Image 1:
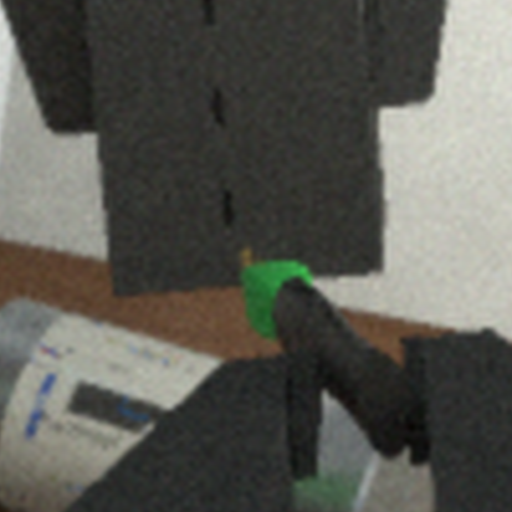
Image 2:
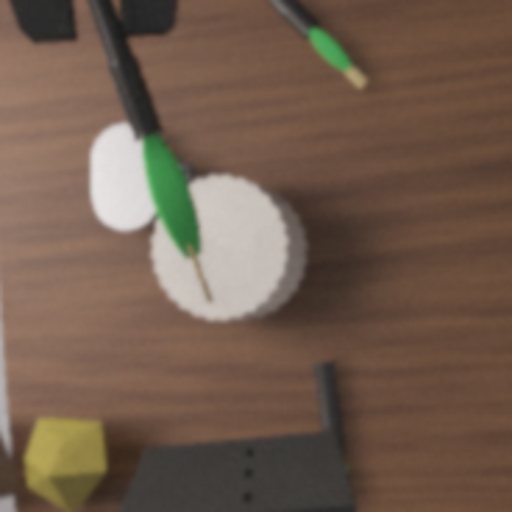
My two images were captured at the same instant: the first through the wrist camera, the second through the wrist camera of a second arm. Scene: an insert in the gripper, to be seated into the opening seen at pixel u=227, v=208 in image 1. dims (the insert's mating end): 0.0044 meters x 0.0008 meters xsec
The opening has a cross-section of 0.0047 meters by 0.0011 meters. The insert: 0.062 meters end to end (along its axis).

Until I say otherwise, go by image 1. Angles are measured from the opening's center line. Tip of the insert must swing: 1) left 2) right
2
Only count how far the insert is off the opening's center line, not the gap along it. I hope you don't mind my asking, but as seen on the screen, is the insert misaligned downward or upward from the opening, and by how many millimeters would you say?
Downward, 1.9 mm
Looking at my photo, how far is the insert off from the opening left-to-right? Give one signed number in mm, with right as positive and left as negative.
+4.3 mm
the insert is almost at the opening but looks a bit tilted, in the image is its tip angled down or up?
its tip is angled down.
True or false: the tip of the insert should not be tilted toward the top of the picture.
False
